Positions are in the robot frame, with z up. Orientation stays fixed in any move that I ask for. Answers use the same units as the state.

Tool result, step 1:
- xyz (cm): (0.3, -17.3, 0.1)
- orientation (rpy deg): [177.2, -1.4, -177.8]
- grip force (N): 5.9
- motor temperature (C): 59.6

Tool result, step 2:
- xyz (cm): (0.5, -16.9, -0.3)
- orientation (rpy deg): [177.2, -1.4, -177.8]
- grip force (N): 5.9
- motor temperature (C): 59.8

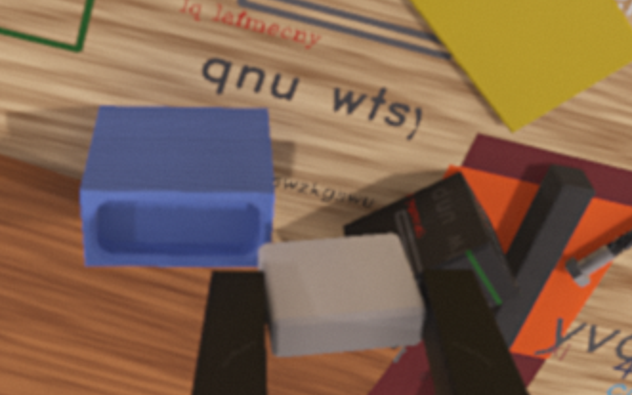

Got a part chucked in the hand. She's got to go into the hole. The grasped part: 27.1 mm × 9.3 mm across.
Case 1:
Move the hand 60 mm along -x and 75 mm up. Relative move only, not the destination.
(-6.0, 0.0, 7.5)

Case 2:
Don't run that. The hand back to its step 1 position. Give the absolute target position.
(0.3, -17.3, 0.1)

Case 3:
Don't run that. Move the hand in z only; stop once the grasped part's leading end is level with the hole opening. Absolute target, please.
(0.5, -16.9, -0.5)

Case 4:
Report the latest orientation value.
[177.2, -1.4, -177.8]
